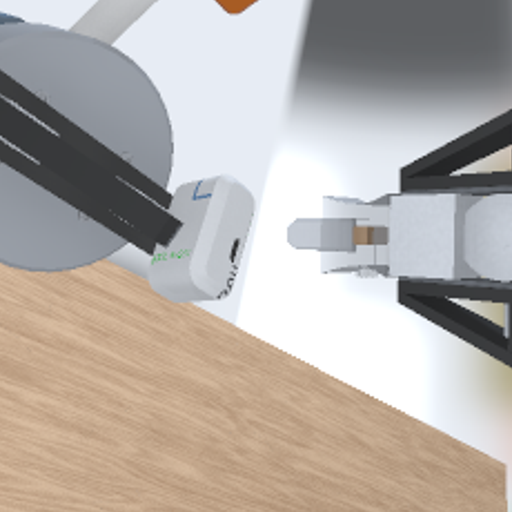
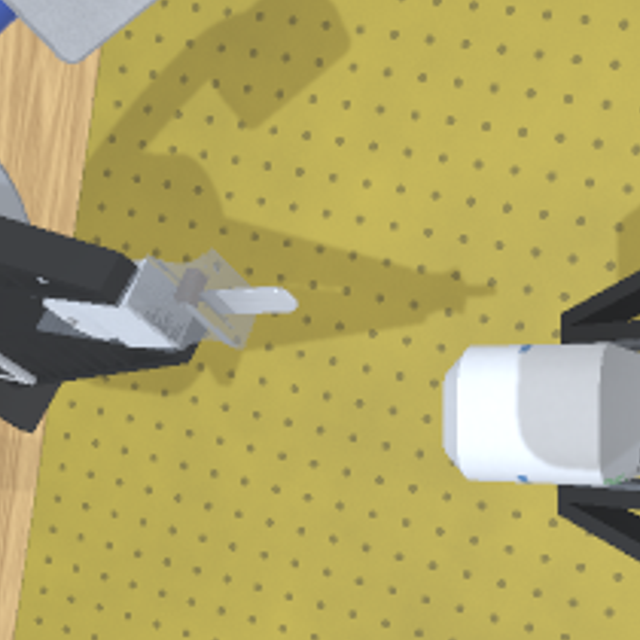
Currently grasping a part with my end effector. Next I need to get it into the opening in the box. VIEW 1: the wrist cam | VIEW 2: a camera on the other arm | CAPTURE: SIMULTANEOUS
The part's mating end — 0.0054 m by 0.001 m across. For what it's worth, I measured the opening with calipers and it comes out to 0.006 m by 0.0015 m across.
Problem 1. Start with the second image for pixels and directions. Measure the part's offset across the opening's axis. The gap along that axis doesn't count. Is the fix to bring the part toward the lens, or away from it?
Toward the lens, 11 mm.
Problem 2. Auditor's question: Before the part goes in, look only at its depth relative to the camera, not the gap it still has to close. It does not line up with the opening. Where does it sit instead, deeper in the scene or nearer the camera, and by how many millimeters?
Deeper in the scene, 11 mm
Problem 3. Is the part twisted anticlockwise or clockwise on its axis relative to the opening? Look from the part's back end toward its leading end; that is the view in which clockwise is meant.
anticlockwise
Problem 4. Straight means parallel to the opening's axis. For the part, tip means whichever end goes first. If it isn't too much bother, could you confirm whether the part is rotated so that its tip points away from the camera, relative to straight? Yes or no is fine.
No
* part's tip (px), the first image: (288, 234)
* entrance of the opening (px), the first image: (234, 249)
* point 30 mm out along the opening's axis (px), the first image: (345, 233)
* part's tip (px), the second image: (290, 297)
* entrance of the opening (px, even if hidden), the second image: (490, 431)
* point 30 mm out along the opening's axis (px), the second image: (261, 427)
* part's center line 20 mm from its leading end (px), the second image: (182, 303)
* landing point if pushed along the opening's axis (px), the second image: (518, 287)
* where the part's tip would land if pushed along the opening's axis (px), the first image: (165, 252)
